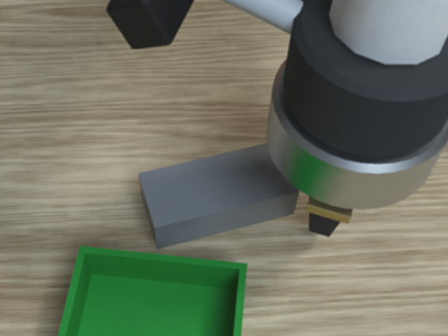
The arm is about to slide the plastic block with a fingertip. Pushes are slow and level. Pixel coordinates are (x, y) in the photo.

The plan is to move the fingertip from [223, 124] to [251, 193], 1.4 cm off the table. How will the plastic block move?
It slides, and turns clockwise by about 35° (seen from above).
